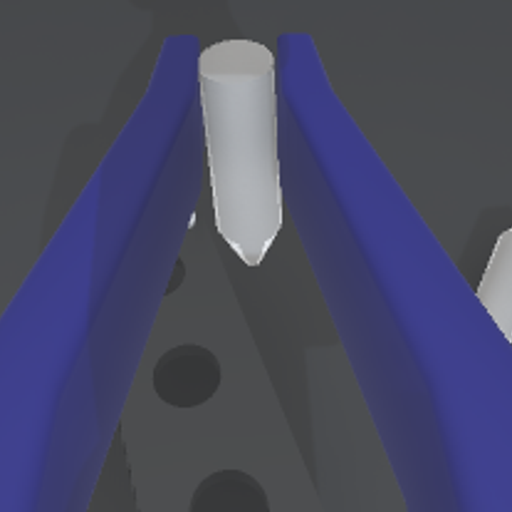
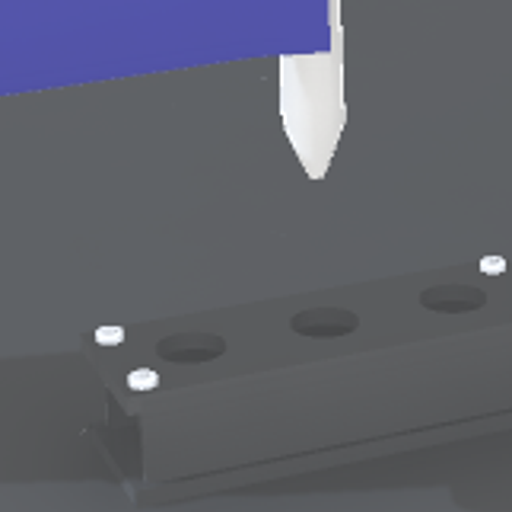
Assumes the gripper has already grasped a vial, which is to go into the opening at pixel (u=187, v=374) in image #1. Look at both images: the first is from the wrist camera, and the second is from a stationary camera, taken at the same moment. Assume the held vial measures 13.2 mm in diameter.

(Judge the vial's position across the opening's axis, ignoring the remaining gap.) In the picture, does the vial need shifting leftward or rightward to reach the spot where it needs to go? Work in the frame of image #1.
It needs shifting leftward.

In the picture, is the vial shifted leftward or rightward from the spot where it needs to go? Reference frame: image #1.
It's shifted rightward.

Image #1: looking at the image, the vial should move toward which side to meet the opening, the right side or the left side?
the left side

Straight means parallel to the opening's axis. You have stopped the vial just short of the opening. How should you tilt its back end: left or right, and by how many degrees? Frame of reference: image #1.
Right, 3°

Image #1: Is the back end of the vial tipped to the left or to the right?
left

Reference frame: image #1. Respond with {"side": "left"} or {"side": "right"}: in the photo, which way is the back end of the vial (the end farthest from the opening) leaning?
{"side": "left"}

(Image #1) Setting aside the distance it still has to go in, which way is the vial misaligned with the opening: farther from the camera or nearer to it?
Nearer

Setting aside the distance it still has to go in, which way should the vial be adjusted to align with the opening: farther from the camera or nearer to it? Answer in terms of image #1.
Farther

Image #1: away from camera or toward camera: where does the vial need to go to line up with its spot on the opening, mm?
away from camera, 1.9 mm
